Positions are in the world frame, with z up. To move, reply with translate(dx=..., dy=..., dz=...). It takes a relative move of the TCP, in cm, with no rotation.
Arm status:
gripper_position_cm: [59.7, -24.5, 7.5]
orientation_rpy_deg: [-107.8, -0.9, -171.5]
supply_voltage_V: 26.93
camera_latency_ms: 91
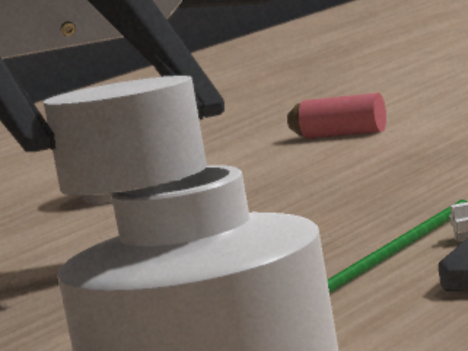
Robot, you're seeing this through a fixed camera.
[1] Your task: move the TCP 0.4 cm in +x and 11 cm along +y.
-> translate(dx=0.4, dy=11.0, dz=0.0)
